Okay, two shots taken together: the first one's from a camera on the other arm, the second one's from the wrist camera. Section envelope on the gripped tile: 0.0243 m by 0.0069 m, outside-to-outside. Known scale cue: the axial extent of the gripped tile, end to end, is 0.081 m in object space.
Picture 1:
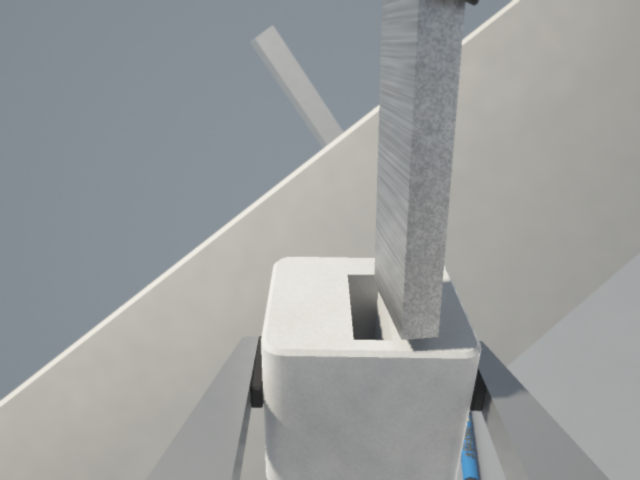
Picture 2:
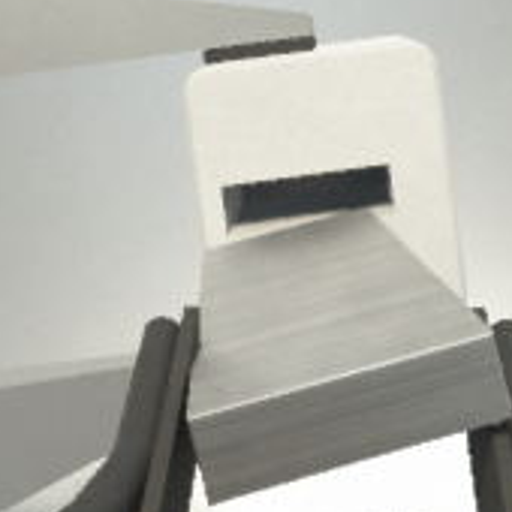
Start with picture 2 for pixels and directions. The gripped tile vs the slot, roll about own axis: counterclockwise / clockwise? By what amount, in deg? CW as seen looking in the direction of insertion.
6° counterclockwise

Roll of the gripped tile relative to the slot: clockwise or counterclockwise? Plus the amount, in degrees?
6° counterclockwise

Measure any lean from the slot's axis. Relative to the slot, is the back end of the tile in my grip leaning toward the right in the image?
Yes

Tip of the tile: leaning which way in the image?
Left

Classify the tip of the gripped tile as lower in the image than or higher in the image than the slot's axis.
Lower

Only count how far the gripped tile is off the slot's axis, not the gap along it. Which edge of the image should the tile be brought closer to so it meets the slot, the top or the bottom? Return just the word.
top

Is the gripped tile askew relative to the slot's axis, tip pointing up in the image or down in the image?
Down

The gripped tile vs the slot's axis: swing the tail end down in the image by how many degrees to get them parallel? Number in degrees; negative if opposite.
2

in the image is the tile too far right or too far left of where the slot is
too far left

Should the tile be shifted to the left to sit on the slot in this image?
No

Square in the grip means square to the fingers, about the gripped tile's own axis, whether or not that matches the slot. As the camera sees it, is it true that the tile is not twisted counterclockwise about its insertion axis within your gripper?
No

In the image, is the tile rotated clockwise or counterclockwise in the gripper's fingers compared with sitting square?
counterclockwise
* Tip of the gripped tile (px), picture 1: [402, 307]
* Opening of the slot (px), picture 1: [367, 304]
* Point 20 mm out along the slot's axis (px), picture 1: [374, 216]
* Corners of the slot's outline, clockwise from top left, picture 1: [347, 274], [379, 274], [393, 340], [353, 339]
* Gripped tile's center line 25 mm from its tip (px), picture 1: [409, 189]
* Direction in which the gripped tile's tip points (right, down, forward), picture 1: [0.01, 0.93, 0.35]
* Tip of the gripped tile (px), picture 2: [291, 251]
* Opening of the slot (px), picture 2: [308, 200]
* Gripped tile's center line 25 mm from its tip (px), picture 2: [303, 283]
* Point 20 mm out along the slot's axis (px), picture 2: [306, 224]
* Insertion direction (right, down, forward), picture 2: [-0.03, 0.01, 1.00]
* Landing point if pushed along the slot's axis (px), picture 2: [292, 249]
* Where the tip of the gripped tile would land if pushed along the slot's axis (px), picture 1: [402, 313]
